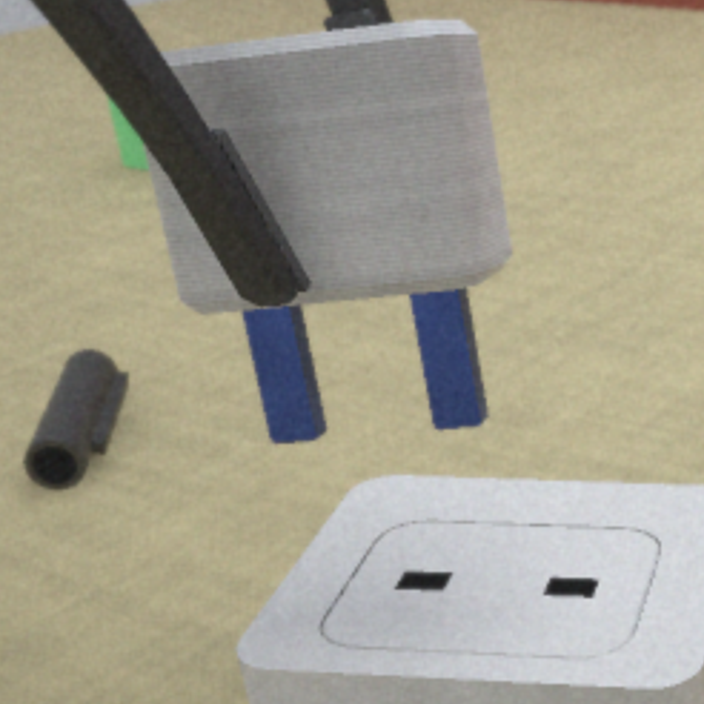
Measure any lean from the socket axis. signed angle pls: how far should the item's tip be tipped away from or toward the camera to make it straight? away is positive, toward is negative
+12°
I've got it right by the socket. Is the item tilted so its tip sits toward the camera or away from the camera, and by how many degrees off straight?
Tip toward the camera, 12°
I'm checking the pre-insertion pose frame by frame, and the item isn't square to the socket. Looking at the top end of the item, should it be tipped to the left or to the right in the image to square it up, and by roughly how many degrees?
To the right, about 2°
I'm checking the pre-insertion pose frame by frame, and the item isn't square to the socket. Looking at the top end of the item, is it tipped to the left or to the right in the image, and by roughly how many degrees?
To the left, about 2°
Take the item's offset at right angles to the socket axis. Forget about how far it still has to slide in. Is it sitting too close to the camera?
Yes
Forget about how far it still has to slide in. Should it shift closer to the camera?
No
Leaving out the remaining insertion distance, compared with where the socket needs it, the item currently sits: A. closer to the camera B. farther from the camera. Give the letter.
A
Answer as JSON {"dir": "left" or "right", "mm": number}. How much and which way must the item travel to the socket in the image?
{"dir": "right", "mm": 12.6}
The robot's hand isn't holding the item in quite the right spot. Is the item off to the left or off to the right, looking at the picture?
It's off to the left.
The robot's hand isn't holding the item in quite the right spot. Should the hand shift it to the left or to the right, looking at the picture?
It should shift it to the right.
